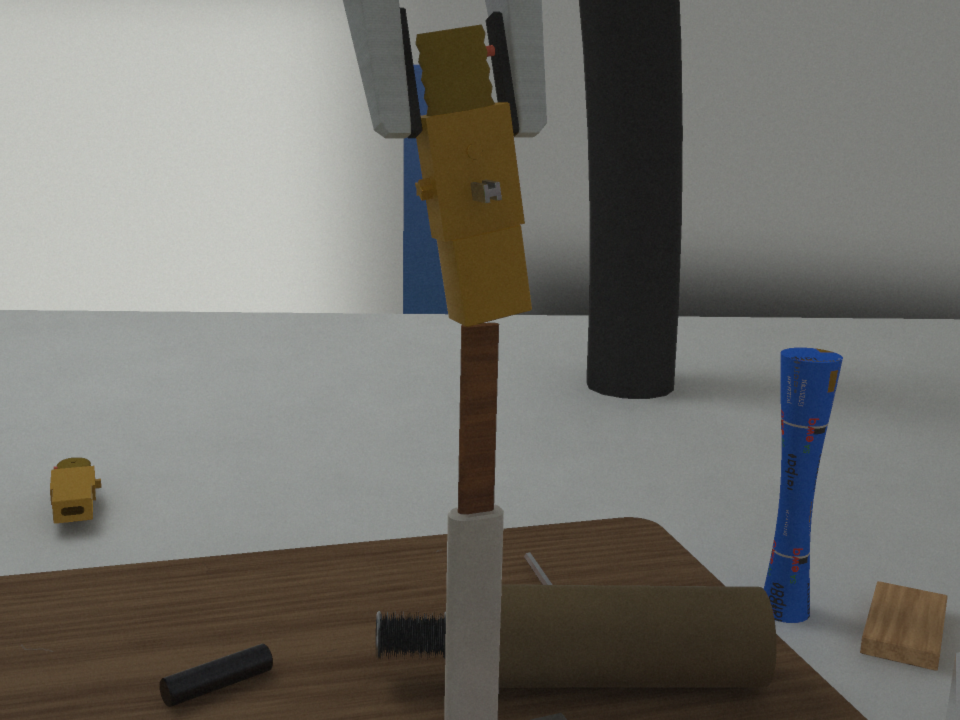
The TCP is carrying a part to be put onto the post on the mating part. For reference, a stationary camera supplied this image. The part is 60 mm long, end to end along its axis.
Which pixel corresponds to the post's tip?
[480, 324]
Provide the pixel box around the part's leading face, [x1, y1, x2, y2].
[447, 302, 533, 327]
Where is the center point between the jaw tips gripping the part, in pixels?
[463, 135]
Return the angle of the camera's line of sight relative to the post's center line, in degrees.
77°
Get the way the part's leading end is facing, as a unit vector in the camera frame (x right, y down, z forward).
[0.14, 0.94, 0.30]
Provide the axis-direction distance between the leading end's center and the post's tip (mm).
3.5 mm
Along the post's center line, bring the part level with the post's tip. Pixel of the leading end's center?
[490, 330]
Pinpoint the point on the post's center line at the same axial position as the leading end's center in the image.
[480, 309]
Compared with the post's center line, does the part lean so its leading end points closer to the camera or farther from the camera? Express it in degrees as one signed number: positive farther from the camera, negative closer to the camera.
3
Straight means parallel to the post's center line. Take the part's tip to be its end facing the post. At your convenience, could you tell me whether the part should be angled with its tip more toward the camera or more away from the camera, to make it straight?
Toward
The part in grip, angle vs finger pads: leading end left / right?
right
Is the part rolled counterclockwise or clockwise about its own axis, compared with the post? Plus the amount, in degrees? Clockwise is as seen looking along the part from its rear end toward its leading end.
counterclockwise, 2°
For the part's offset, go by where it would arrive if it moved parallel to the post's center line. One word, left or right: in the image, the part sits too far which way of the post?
right
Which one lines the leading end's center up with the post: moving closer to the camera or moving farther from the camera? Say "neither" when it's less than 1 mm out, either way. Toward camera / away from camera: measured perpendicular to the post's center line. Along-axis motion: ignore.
farther
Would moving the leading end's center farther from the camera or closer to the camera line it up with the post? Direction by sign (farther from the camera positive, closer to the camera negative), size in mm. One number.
4.7
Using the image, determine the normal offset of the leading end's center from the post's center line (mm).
5.1 mm
